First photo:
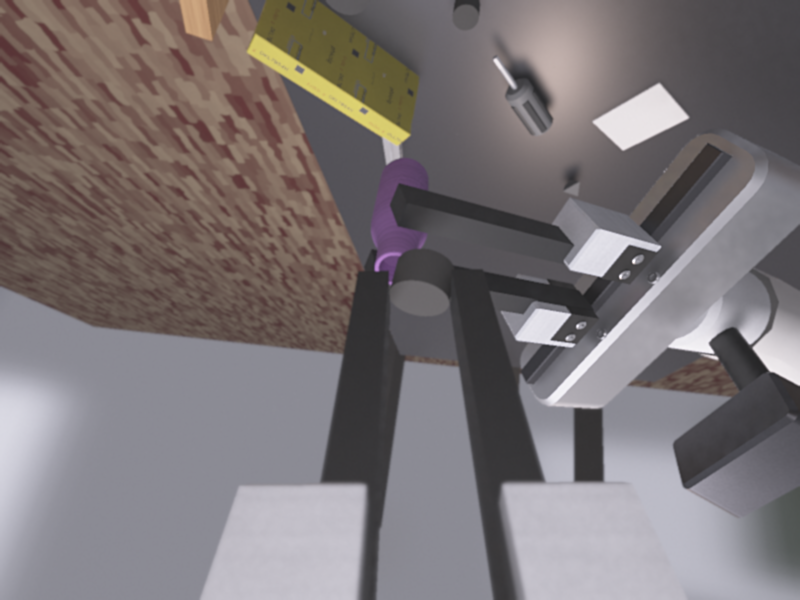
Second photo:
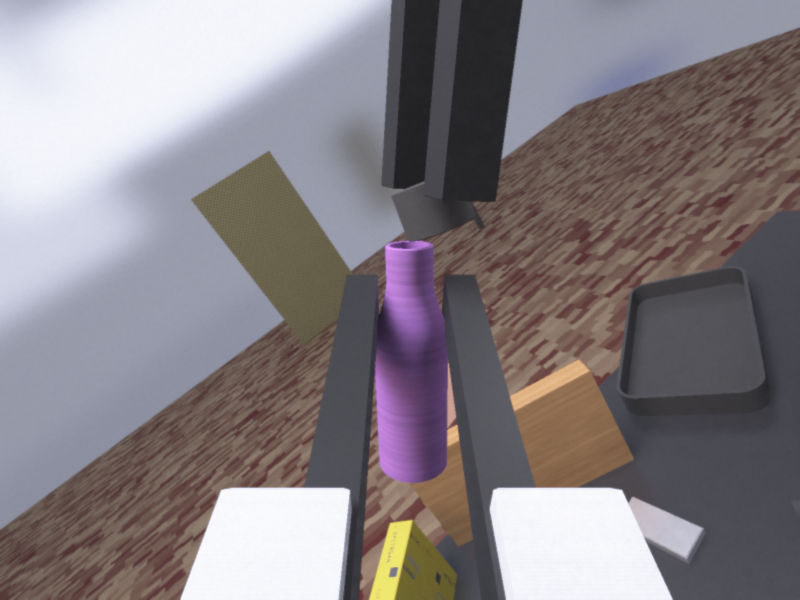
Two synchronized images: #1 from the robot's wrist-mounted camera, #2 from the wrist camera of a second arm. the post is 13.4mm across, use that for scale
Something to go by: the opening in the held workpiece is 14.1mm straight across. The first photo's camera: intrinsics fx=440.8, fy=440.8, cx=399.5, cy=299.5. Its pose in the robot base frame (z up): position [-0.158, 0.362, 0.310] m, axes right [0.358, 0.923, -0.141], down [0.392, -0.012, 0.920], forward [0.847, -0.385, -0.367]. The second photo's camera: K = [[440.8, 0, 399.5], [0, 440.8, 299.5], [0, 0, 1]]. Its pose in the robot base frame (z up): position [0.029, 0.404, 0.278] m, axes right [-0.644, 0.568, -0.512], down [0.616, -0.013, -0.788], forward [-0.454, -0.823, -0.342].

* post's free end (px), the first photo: [394, 269]
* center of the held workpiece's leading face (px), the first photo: [425, 267]
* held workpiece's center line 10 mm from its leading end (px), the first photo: [420, 292]
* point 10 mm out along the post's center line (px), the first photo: [392, 287]
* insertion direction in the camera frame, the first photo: [0.05, -0.62, 0.78]
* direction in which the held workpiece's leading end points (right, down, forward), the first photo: [0.20, -0.81, 0.54]
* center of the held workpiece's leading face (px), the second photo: [441, 228]
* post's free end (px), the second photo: [409, 245]
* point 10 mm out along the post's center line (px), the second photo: [408, 208]
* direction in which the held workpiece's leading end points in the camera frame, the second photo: [0.36, 0.90, 0.25]
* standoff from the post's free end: 5.5 mm
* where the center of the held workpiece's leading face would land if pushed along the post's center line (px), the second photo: [441, 249]
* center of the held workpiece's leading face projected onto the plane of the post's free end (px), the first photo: [425, 257]
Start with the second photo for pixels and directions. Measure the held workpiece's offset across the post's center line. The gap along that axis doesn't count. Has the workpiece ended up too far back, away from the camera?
No
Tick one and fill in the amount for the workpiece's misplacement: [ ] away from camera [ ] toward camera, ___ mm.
Toward camera, 7.2 mm
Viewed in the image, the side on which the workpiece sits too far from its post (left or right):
Right
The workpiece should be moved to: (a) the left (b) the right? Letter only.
a
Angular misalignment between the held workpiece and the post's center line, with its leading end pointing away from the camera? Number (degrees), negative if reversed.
-0.9
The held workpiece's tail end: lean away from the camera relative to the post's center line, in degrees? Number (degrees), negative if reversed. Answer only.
0.9
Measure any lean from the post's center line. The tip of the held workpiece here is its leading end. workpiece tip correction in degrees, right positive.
-19.5
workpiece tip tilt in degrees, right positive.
19.5
